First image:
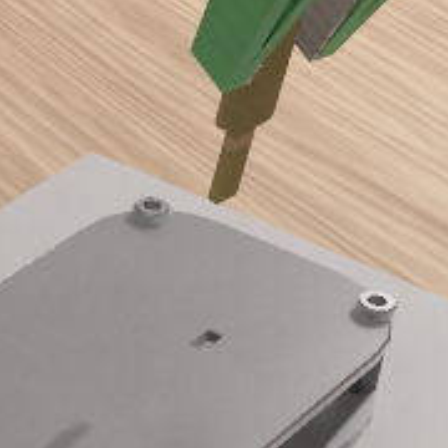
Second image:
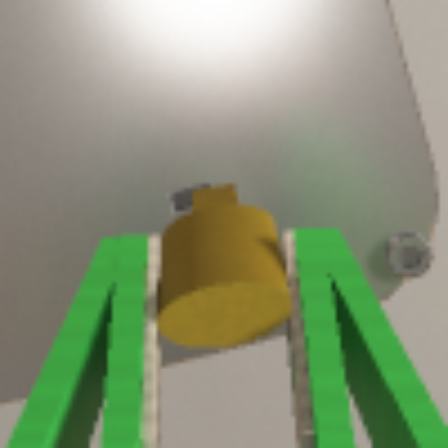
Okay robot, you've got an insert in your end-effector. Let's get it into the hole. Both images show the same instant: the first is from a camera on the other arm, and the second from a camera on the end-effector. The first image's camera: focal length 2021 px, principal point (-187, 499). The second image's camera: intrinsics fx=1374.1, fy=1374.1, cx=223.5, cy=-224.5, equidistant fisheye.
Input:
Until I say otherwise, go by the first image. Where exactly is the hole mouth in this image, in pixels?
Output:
(206, 339)
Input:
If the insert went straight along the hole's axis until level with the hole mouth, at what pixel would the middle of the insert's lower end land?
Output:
(202, 319)
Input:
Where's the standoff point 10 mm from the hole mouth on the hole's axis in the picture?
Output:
(216, 276)
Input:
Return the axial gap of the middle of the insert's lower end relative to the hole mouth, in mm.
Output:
19.0
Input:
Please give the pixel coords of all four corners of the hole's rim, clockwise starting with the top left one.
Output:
(190, 344), (209, 329), (222, 335), (203, 350)
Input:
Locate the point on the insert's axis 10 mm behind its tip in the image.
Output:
(240, 131)
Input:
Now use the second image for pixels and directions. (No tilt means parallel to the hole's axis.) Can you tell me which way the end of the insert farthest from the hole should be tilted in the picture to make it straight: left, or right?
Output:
Left
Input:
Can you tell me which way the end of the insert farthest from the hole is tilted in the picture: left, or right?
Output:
Right
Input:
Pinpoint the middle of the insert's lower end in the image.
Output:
(215, 193)
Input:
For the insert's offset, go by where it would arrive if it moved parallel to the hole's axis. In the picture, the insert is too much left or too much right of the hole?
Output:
Too much right
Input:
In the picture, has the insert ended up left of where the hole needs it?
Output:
No
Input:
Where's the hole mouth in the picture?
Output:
(191, 198)
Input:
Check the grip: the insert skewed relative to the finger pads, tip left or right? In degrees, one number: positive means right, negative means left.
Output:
-1
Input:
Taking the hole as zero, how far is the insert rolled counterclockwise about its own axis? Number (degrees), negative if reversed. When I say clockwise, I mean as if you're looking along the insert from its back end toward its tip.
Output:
-6
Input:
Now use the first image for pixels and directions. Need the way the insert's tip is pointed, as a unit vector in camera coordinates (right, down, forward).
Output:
[-0.10, 0.72, 0.68]
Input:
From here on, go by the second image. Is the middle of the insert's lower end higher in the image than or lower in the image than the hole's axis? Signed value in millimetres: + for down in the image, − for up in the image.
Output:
-4.0
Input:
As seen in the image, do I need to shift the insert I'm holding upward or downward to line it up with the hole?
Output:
downward
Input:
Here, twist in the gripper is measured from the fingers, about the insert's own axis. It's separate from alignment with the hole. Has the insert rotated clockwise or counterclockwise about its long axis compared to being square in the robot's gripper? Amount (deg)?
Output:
8° counterclockwise
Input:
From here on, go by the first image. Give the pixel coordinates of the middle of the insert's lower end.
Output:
(222, 197)
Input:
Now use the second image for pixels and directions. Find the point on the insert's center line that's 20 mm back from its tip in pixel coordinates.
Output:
(220, 260)
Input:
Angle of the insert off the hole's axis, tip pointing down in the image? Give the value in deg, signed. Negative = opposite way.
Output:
-6
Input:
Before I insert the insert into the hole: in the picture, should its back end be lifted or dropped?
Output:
Lifted
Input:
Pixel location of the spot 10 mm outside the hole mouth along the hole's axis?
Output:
(189, 215)
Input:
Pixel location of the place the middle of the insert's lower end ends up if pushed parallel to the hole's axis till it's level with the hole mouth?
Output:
(216, 163)
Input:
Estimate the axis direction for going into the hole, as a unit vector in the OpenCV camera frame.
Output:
[0.00, 0.12, 0.99]
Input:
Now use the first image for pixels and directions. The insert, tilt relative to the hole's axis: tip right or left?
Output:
Left
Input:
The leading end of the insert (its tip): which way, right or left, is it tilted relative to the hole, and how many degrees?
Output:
Left, 6°
